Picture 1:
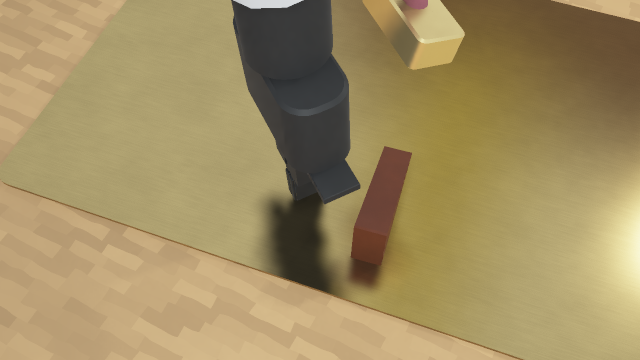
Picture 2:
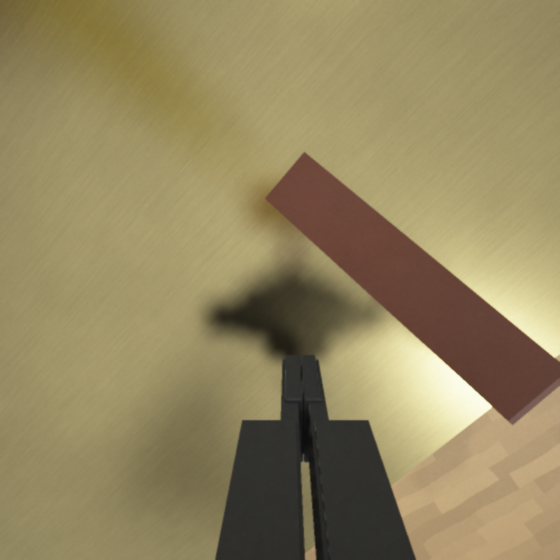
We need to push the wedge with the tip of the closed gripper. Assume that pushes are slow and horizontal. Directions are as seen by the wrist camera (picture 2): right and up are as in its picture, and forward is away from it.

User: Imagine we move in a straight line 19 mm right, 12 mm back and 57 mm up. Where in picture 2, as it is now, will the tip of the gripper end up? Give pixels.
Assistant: (353, 238)

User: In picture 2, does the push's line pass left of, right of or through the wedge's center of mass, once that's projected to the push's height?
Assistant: Left of it

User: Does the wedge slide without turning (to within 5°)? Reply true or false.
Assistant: false
